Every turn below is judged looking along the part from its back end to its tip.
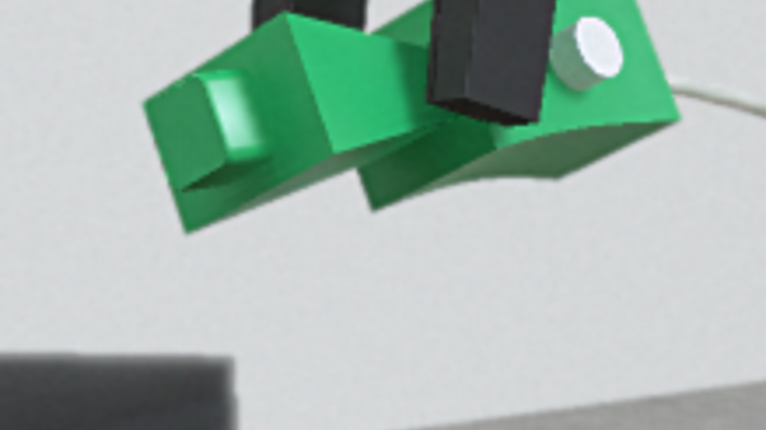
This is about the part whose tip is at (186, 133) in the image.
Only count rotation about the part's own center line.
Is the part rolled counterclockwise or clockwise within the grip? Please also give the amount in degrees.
clockwise, 16°
